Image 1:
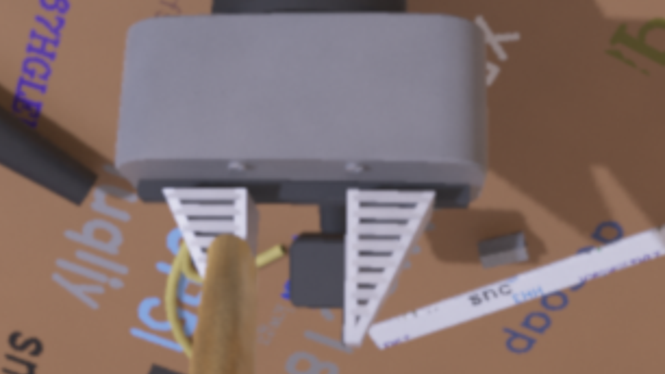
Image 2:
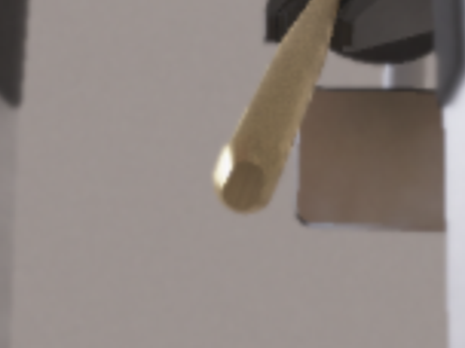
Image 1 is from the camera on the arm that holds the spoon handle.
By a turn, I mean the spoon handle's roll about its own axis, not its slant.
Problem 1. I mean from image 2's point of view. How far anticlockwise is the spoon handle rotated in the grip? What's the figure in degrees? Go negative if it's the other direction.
-19.7
